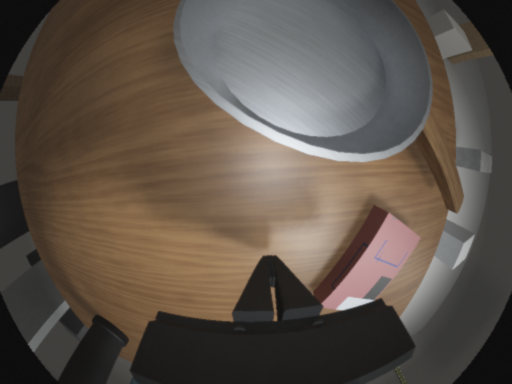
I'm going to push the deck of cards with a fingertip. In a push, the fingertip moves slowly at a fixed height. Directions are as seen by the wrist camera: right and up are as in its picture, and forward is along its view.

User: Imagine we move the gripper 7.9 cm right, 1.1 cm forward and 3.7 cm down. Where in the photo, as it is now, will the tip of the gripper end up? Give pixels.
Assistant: [352, 284]

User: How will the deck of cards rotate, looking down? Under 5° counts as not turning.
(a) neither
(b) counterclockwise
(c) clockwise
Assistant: b

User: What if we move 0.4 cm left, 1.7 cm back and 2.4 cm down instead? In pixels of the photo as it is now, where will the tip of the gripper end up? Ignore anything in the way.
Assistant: [264, 301]

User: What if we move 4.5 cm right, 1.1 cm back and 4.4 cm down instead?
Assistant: [326, 311]

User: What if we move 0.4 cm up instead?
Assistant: [269, 254]

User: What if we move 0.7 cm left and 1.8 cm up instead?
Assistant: [258, 235]
